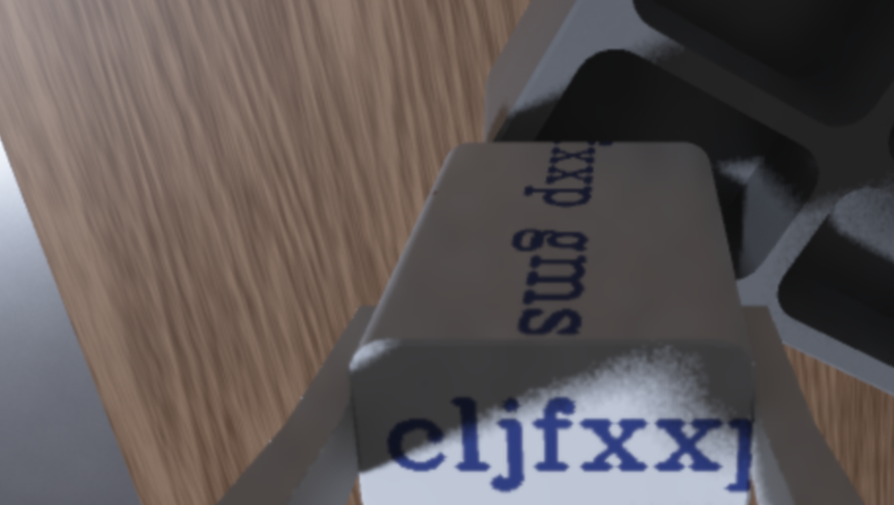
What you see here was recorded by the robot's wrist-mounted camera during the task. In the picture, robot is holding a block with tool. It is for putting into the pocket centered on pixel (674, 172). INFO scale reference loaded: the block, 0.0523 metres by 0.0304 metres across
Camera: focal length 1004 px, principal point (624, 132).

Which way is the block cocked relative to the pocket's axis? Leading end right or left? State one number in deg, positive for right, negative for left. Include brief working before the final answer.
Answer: Leading end at (578, 212)
50 mm back along its center line: (564, 346)
If it were straight, that would be at (601, 360)
The difference has a component of 32.3 px left
At about 6.51 px/mm, that's 32.3 / 6.51 = 5.0 mm
Its tail end leans asin(5.0 / 50) = 6° that way, so its leading end points right
Answer: 6

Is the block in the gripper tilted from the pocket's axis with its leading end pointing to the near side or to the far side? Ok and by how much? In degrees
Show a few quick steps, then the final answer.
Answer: Leading end at (578, 212)
50 mm back along its center line: (564, 346)
If it were straight, that would be at (601, 360)
The difference has a component of 21.9 px to the near side
At about 5.44 px/mm, that's 21.9 / 5.44 = 4.0 mm
Its tail end leans asin(4.0 / 50) = 5° that way, so its leading end points to the far side
Answer: far side, 5°

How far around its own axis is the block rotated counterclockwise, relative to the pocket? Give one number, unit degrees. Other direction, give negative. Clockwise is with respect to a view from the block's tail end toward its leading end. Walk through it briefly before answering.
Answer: Across its leading end, its midline runs from (450, 212) to (705, 212)
Matched to the pocket, that would run from (465, 150) to (686, 271)
So it's rolled about 31° counterclockwise
Answer: 31

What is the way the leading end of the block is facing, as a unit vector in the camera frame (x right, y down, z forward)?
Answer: [0.00, -0.34, 0.94]

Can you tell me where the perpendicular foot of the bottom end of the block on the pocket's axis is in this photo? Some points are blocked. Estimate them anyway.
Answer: (680, 186)

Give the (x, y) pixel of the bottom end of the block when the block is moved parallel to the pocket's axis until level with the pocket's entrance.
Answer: (575, 196)
